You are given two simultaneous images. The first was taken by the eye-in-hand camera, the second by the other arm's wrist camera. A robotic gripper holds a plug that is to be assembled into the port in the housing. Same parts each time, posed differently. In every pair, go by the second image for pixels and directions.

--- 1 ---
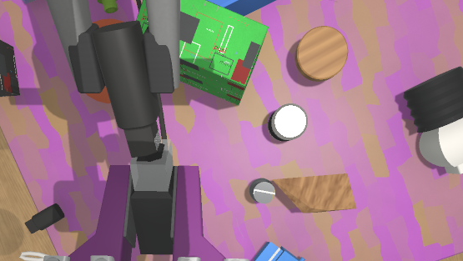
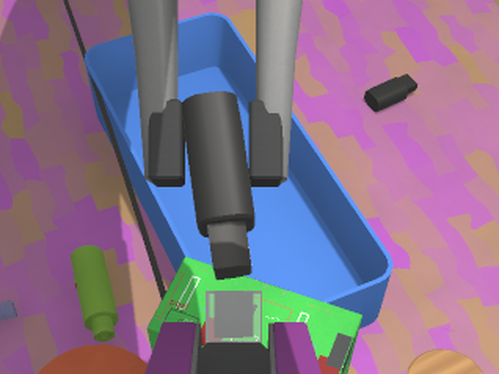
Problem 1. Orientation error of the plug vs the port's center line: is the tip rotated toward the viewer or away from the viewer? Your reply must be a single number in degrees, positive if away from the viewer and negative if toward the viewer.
-6
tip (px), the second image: [233, 273]
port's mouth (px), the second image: [234, 292]
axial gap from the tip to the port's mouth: 3.7 mm

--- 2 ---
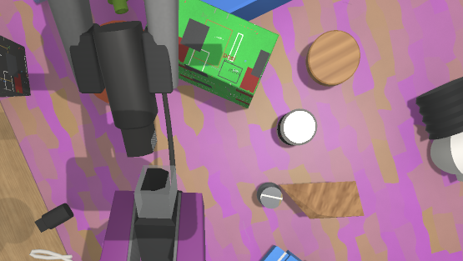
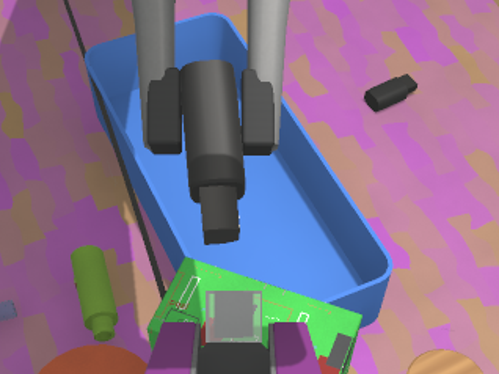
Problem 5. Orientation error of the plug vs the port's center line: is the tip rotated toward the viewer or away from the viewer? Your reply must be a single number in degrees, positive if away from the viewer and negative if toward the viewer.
-7
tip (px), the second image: [221, 237]
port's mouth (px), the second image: [234, 292]
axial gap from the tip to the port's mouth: 11.4 mm
